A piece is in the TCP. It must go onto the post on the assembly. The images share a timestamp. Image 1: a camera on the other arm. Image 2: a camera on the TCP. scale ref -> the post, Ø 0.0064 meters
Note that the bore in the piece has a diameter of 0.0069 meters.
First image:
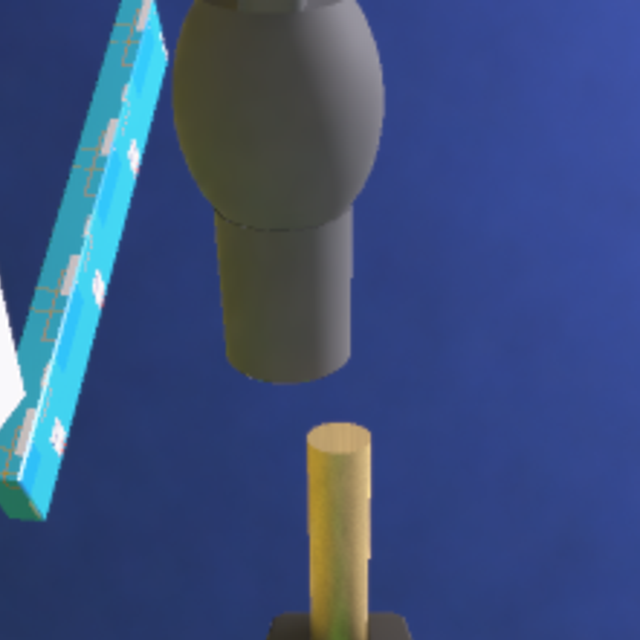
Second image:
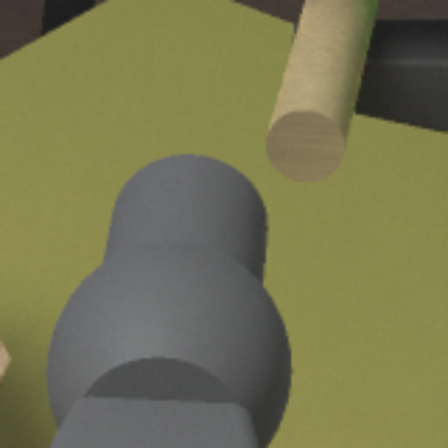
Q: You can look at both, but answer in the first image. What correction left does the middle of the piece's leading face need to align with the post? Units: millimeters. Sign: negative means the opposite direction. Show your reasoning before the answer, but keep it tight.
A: Leading end at [288, 353], post at [339, 437]
Gap along the axis ≈ 4.9 mm
Pushed straight on, it lands at [290, 399]
Its miss has a component of 48.2 px left
Scale that way ≈ 9.82 px/mm
Offset = 48.2 / 9.82 = 4.9 mm
Final answer: -4.9

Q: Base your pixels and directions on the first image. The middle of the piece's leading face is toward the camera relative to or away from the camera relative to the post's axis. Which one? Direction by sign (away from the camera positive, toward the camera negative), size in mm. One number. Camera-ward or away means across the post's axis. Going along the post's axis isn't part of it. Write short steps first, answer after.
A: The first image: leading end at [288, 353], post at [339, 437]
The second image: leading end at [190, 224], post at [305, 146]
Let g be the gap along the axis, d the offset away from the first image's camera, and s the offset to the right in the first image
s ≈ -4.9 mm
In the first image it looks 8.3 mm out along the axis: 0.89 g + 0.46 d + 0.01 s = 8.3
In the second image it looks -7.4 mm across the axis (right is positive): -0.98 d - 0.2 s = -7.4
Solving: g = 5.0 mm, d = 8.6 mm
Final answer: 8.6

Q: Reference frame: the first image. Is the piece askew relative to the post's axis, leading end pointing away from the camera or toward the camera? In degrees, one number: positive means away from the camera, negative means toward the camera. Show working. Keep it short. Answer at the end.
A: If it were straight, the piece would be seen about 67° from end-on
It's seen about 62° from end-on
Its rear end leans 67 - 62 = 5° toward the camera, so its leading end points away from the camera
Final answer: 5
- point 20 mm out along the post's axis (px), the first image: [339, 223]
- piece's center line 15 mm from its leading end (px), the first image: [282, 199]
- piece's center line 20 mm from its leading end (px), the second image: [171, 352]
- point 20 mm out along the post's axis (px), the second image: [274, 266]
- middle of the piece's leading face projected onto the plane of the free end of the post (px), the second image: [199, 195]

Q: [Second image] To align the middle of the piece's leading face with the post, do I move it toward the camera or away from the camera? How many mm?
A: 6.8 mm toward
